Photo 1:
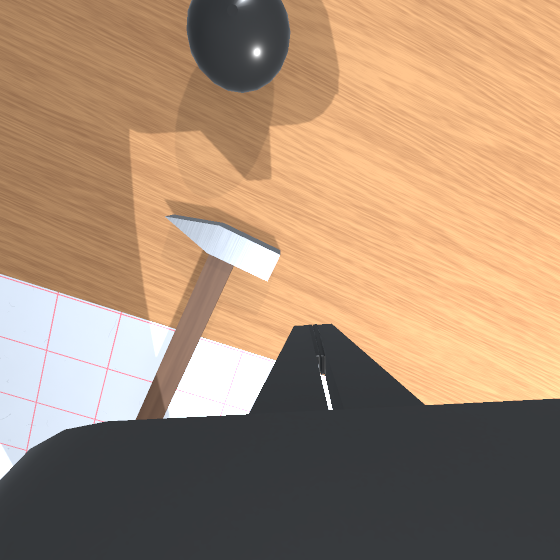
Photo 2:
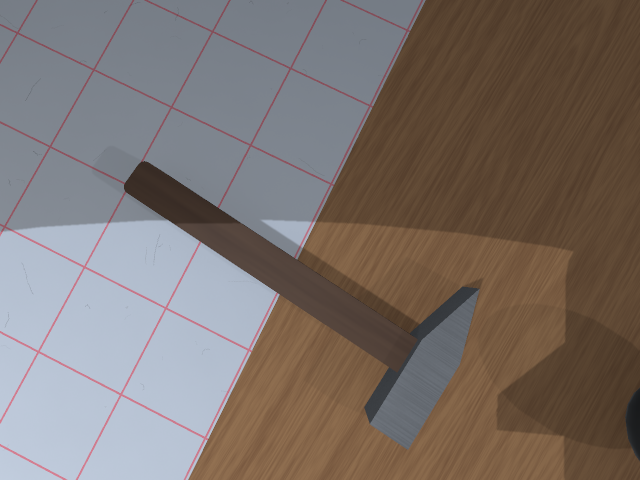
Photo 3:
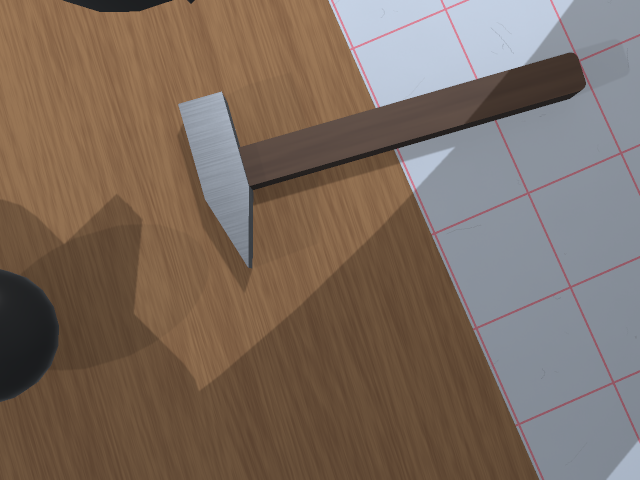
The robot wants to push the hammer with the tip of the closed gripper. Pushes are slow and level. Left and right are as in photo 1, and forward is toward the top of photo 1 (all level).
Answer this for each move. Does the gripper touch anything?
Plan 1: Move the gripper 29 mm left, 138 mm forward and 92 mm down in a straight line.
Yes
